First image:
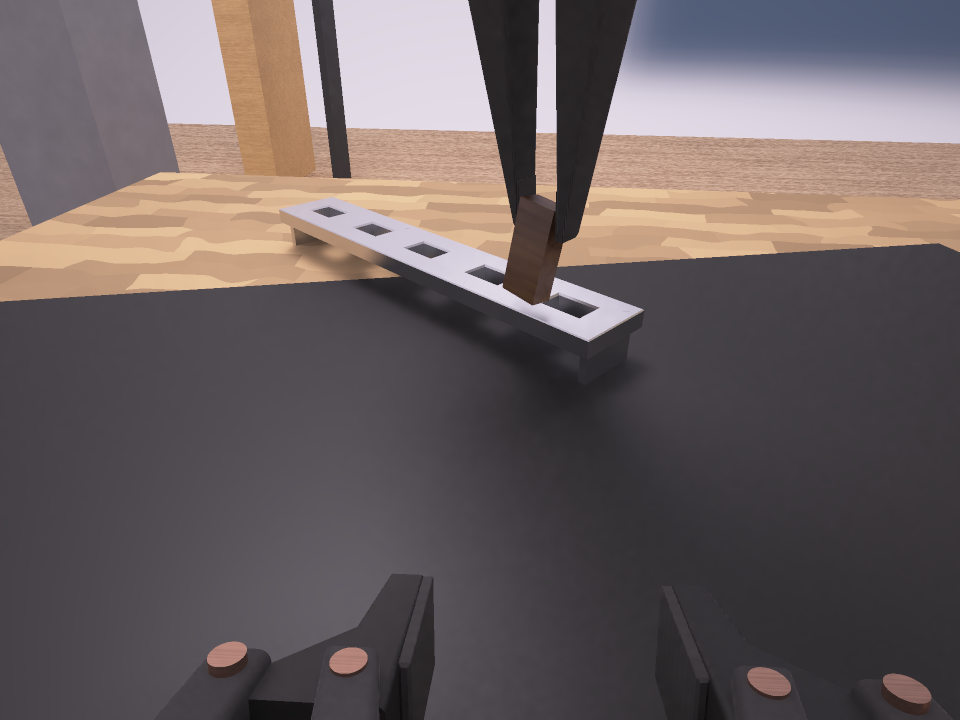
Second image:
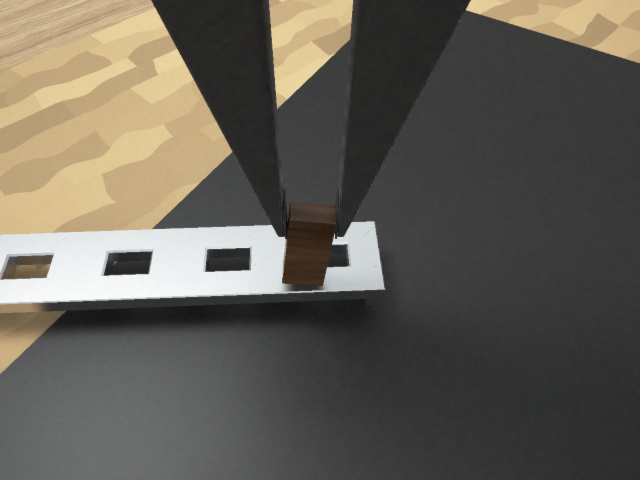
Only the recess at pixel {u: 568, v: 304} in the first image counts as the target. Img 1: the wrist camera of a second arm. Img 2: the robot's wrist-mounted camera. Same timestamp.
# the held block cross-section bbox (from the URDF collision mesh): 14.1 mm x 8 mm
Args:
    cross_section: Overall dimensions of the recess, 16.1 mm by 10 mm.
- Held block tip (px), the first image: [525, 294]
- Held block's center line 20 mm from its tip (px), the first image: [538, 237]
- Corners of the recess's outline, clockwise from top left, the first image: [540, 301], [559, 293], [597, 307], [578, 317]
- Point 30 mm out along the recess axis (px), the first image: [576, 217]
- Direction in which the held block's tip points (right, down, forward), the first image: [-0.16, 0.84, 0.52]
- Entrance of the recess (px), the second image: [326, 254]
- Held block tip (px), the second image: [302, 276]
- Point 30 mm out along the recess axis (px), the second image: [329, 201]
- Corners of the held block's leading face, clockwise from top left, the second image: [282, 265], [322, 268], [322, 286], [281, 283]
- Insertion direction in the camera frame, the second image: [0.00, 0.57, 0.82]
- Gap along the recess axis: 4.5 mm
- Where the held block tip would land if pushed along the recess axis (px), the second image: [302, 282]
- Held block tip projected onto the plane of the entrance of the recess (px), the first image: [524, 306]
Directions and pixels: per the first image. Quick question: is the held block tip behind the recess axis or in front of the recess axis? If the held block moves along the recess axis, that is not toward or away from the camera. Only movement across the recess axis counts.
In front
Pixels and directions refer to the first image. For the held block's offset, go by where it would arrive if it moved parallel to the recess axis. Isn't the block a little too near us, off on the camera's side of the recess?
Yes
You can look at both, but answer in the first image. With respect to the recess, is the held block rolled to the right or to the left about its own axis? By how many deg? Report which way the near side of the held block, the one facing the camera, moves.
3 deg left
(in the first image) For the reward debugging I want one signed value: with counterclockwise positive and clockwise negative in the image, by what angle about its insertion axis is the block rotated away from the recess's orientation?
-3°
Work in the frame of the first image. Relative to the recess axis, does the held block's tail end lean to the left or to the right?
Right
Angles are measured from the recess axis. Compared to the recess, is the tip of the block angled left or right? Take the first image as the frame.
Left.
